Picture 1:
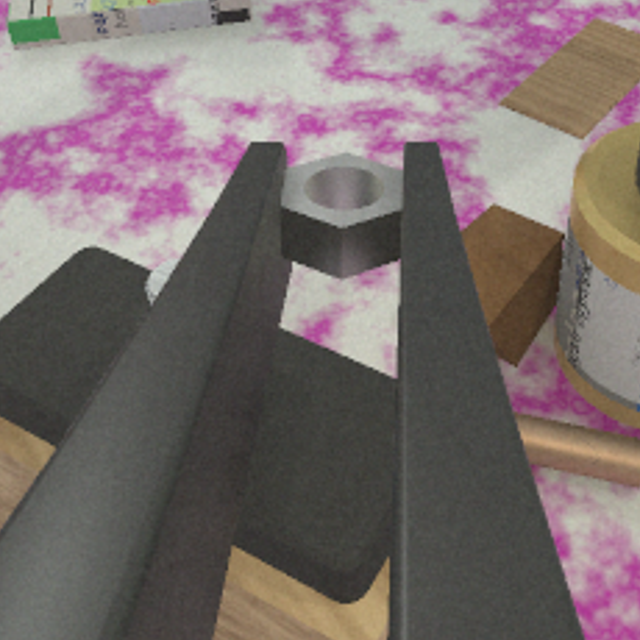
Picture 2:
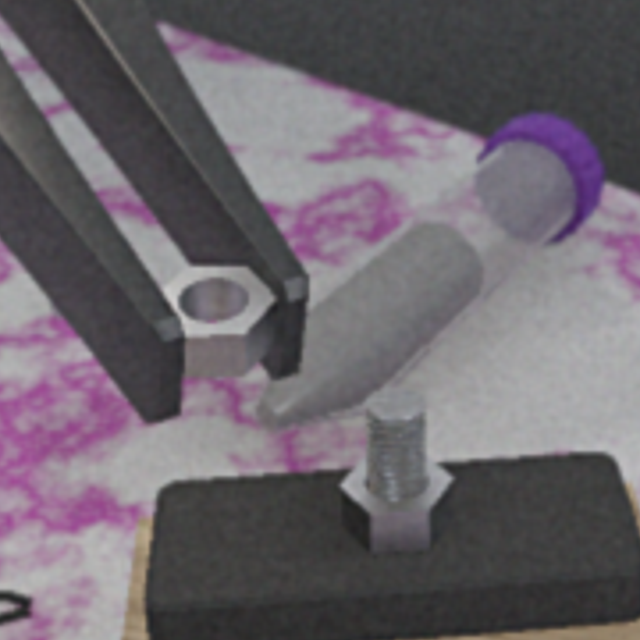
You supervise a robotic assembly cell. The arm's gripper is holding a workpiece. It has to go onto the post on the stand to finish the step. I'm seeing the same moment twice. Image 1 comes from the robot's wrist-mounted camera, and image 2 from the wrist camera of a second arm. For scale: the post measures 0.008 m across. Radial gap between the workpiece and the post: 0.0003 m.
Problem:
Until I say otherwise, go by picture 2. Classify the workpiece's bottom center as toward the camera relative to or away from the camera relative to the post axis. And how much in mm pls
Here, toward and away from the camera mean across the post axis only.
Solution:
4.2 mm toward
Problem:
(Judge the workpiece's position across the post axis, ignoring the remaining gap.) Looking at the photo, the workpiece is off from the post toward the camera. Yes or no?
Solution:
Yes
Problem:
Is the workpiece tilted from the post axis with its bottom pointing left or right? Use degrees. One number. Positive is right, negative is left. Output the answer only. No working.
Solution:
-2
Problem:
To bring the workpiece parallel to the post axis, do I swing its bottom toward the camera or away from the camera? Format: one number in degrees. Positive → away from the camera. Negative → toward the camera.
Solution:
-9
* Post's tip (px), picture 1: [178, 278]
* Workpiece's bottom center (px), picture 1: [343, 240]
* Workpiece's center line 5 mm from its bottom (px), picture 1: [343, 201]
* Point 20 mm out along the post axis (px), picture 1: [151, 153]
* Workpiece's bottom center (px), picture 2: [215, 344]
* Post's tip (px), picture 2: [395, 402]
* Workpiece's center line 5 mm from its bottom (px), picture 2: [214, 311]
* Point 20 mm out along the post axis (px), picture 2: [391, 264]
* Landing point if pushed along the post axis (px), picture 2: [222, 433]
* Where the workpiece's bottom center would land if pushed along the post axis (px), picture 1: [348, 318]
